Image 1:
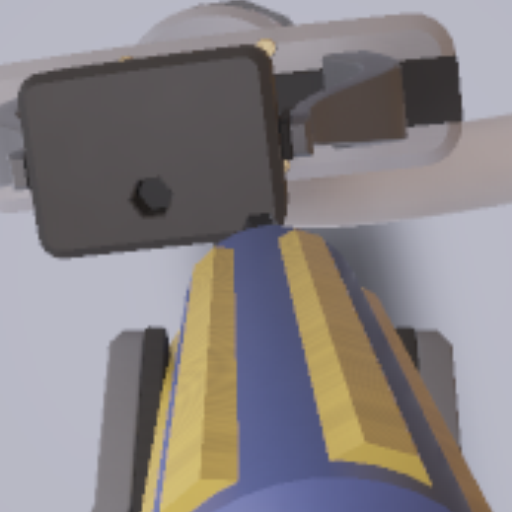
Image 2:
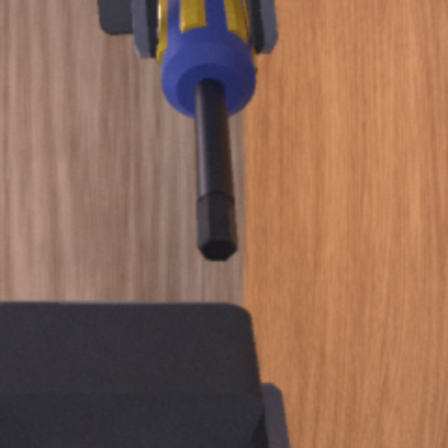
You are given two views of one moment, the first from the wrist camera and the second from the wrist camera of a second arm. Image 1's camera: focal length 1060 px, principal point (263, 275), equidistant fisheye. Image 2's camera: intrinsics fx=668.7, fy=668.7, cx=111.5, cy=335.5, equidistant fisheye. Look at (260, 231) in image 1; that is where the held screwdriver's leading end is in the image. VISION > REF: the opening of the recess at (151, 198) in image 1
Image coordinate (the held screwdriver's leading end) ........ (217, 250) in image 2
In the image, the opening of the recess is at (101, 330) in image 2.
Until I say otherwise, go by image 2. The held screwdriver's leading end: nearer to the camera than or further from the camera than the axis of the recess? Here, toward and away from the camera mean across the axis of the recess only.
nearer

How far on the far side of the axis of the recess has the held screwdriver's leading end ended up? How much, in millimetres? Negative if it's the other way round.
-3.4

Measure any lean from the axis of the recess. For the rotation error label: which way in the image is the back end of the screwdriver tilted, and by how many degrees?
Right, 4°
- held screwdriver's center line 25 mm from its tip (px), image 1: (266, 268)
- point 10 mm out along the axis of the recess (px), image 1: (142, 208)
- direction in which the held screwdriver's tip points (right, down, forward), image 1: [-0.03, -0.23, 0.97]
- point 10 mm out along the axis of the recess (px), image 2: (102, 278)
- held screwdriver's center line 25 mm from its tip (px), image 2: (212, 149)
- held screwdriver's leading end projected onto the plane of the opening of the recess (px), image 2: (225, 308)
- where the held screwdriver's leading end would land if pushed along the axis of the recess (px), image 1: (264, 218)
